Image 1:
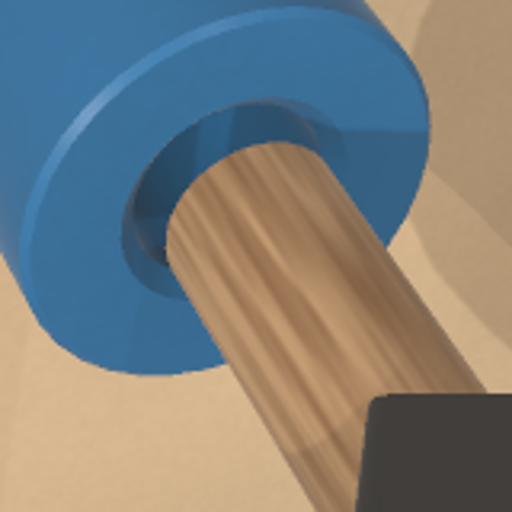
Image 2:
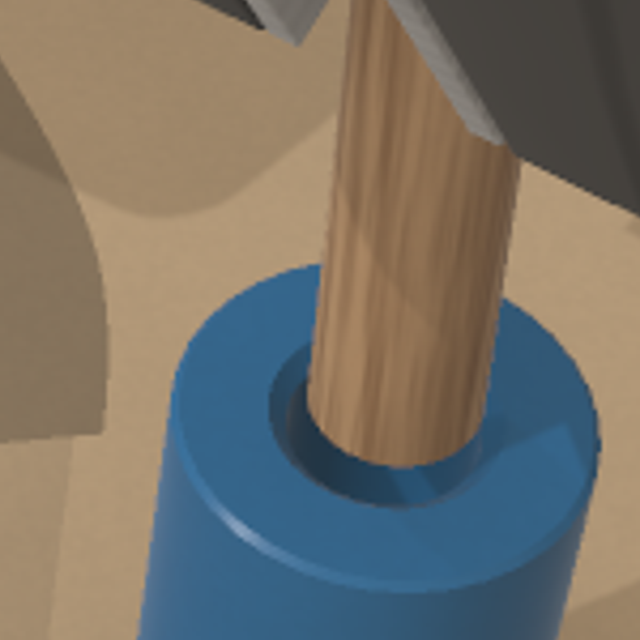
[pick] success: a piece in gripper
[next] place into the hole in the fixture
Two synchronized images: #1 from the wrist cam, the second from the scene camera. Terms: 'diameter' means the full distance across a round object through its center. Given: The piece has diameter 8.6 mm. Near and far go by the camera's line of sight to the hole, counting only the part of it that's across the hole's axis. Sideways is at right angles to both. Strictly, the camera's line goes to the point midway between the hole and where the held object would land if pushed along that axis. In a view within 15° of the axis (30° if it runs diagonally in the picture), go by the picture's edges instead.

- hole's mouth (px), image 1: [236, 200]
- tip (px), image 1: [251, 219]
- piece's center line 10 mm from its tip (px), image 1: [339, 353]
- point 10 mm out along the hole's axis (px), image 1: [326, 335]
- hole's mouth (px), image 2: [386, 415]
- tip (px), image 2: [396, 397]
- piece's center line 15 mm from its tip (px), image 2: [423, 188]
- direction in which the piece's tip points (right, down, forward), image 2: [-0.03, 0.67, 0.75]
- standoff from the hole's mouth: 1 mm
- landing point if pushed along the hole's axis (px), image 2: [392, 415]
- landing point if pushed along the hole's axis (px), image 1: [240, 202]
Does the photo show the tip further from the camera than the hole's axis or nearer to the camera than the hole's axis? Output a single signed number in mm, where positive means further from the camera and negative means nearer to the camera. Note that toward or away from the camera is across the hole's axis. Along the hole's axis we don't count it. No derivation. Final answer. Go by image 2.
0
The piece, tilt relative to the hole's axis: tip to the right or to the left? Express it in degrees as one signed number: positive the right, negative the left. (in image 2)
2.1
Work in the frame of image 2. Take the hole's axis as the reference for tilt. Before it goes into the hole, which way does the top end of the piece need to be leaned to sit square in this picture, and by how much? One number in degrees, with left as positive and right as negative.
-2.1°
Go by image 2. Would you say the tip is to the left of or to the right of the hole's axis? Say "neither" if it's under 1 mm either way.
neither
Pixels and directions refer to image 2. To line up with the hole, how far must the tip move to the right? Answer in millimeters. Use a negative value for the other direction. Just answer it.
0
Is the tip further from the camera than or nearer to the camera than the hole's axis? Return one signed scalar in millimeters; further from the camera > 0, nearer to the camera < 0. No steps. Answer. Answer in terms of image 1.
0
